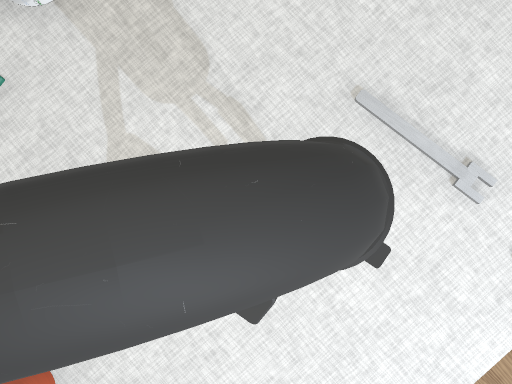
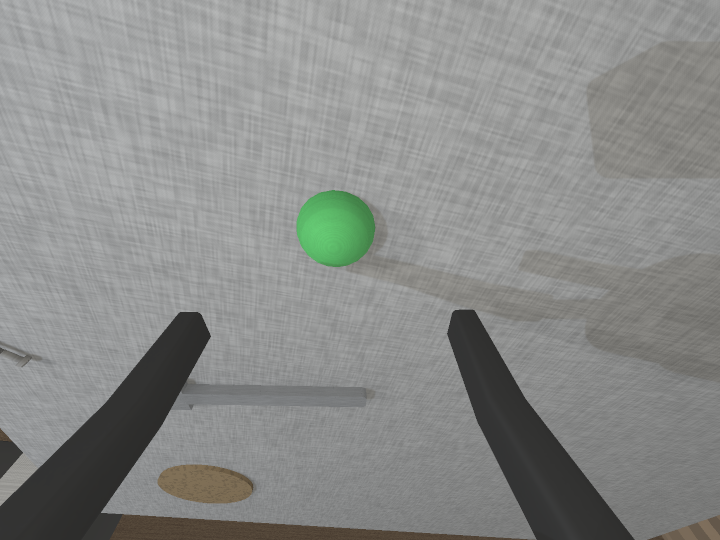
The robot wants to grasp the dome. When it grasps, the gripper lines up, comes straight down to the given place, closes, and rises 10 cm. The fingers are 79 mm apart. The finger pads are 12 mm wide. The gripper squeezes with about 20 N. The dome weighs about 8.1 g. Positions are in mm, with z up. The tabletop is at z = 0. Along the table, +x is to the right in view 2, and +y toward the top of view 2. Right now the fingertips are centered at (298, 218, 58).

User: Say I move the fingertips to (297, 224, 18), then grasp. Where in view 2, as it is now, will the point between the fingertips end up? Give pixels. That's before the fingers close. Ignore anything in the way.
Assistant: (331, 246)

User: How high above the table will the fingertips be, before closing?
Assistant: 18 mm

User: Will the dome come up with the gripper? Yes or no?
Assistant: No

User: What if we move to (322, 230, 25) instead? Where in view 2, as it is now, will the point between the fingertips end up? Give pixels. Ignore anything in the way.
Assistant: (393, 242)

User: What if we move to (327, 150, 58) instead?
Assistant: (399, 428)

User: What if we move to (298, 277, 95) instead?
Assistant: (262, 176)

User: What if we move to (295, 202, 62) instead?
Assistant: (320, 367)
